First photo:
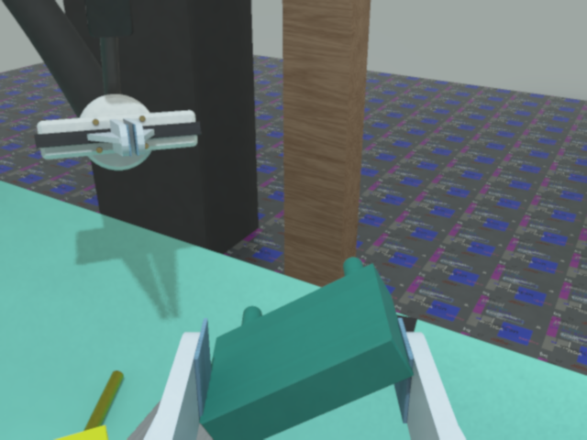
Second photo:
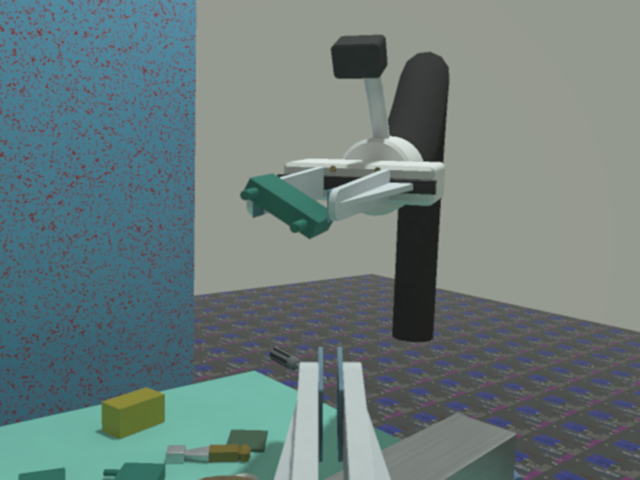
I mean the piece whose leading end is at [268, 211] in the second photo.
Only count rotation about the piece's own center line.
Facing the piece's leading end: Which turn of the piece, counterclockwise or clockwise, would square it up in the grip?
Counterclockwise
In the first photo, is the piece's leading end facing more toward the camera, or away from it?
Away
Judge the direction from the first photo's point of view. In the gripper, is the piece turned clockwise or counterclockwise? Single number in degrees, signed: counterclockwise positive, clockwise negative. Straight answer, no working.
29
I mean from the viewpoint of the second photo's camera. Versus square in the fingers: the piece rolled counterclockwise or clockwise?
Clockwise
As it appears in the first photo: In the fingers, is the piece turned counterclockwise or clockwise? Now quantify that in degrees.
Counterclockwise, 29°
